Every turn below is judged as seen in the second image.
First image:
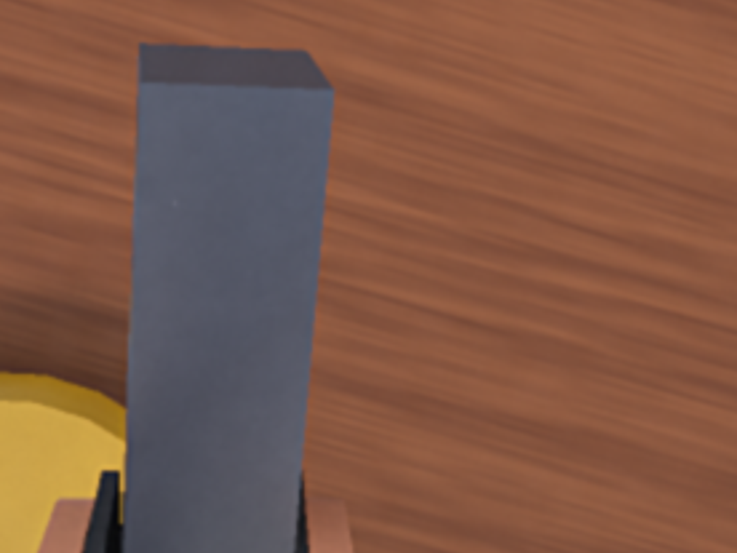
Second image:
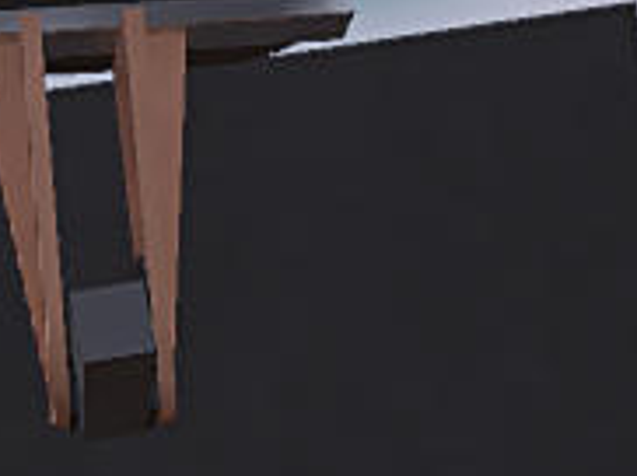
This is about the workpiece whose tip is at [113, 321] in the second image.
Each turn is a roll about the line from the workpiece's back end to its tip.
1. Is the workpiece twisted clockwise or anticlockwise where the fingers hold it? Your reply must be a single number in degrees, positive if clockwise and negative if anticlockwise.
-5.8
